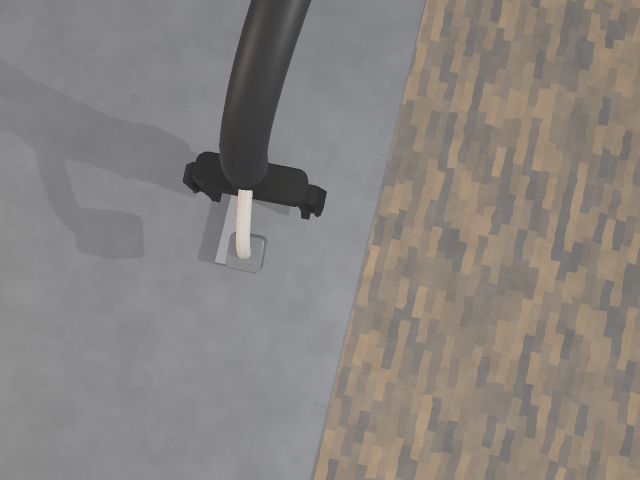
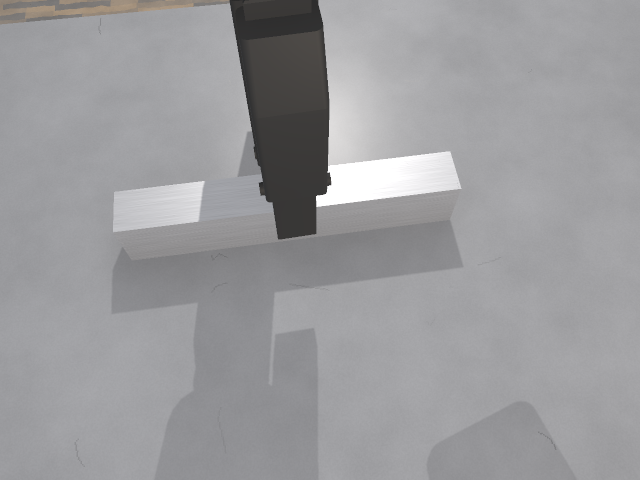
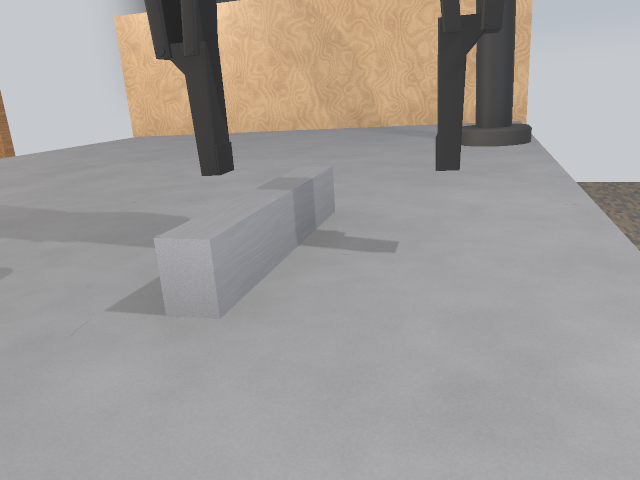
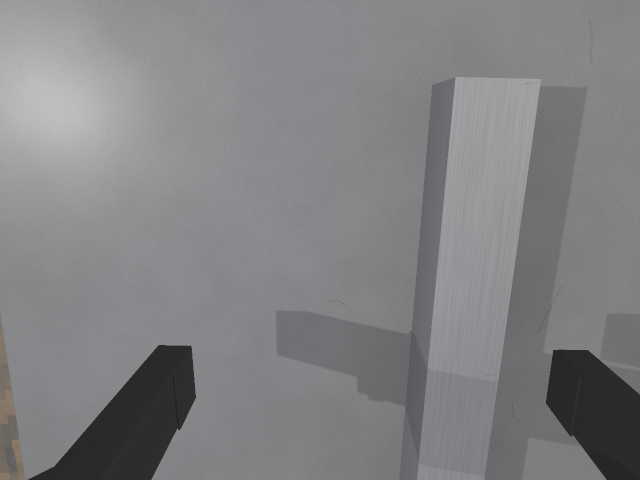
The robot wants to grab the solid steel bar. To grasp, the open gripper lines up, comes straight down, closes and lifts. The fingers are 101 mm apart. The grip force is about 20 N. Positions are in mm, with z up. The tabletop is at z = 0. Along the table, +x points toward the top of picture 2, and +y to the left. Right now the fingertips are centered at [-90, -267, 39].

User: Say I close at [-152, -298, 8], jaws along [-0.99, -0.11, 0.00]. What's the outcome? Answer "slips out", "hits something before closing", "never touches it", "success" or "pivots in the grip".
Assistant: pivots in the grip
